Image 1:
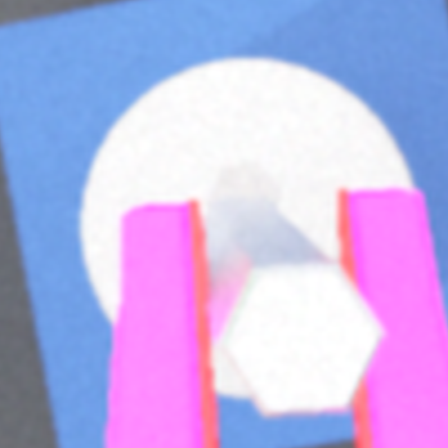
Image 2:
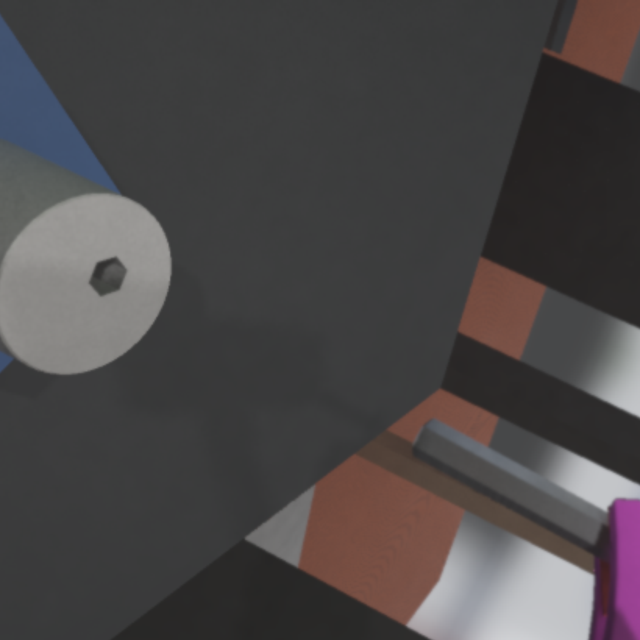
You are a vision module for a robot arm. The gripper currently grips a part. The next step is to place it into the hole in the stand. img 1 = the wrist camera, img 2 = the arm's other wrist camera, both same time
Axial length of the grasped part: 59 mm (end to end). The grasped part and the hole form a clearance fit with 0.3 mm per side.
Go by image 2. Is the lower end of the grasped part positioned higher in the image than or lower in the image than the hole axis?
lower

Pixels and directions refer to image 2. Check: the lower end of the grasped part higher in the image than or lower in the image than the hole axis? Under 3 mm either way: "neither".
neither

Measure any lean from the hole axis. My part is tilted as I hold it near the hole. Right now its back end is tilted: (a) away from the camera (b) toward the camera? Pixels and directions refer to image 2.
a

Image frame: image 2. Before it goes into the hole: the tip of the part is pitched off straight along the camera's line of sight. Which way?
Toward the lens

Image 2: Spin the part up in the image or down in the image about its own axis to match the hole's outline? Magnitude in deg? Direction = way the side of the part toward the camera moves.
7.2 deg down

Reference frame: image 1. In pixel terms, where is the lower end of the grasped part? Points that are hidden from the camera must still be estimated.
(242, 241)

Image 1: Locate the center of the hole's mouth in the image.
(244, 195)

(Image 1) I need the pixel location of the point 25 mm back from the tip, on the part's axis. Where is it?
(260, 272)

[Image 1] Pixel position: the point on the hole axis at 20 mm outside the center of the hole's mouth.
(243, 204)

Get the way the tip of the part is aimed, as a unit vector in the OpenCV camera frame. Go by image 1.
[0.05, 0.09, 1.00]

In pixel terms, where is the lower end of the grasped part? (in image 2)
(421, 435)

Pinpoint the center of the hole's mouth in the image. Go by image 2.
(108, 276)

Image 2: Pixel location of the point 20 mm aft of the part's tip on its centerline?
(519, 489)

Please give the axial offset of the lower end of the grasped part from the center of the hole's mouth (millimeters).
69

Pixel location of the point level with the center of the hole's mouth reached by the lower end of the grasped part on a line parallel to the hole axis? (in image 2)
(107, 279)

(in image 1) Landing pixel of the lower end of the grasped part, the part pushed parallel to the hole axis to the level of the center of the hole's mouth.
(248, 200)
